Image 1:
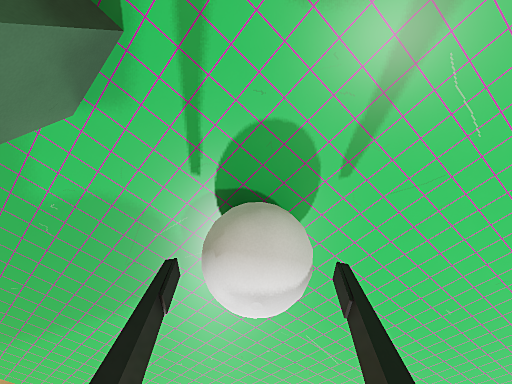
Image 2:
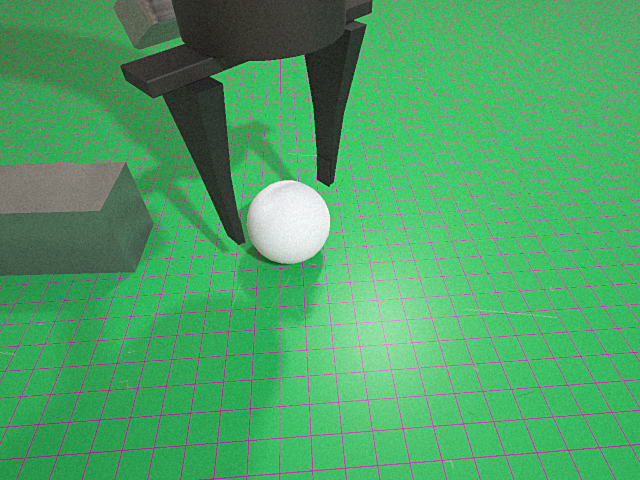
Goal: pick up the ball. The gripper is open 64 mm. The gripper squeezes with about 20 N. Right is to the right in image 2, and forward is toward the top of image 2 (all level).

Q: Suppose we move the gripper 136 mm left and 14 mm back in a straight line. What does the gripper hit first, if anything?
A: The ball
